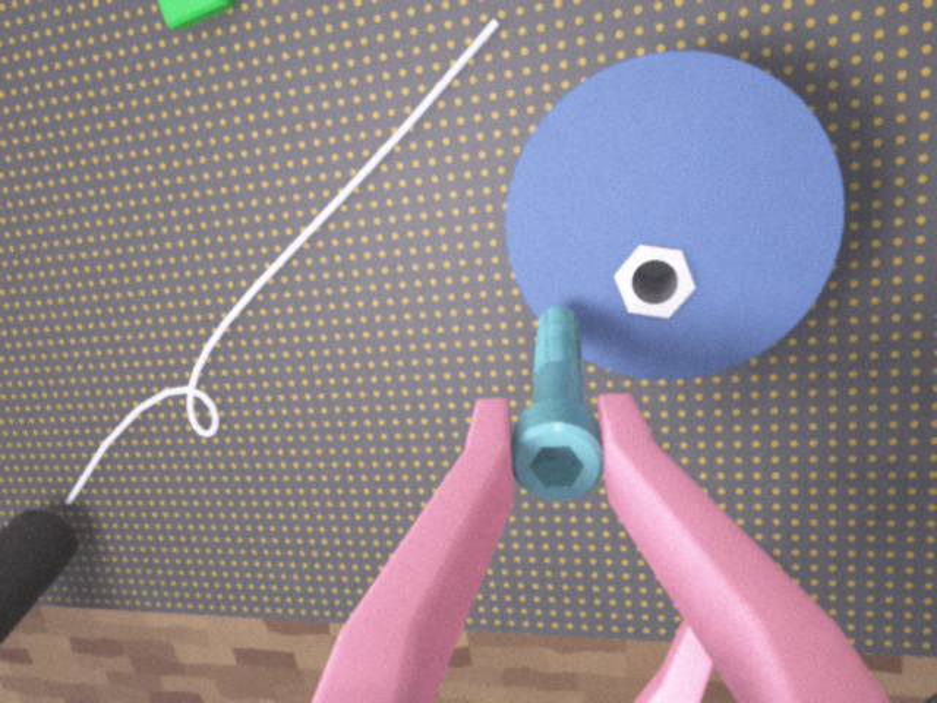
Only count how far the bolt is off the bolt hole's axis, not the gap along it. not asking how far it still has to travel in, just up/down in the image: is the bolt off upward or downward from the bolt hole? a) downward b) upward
a
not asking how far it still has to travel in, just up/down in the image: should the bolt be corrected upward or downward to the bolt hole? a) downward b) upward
b
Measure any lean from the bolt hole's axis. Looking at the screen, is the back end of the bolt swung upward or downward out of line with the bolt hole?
downward
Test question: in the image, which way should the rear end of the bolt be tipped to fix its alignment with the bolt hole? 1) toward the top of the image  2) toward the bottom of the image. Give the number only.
1
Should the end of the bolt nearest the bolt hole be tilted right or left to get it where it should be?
right
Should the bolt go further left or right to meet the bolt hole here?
right
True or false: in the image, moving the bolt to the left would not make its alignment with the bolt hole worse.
False
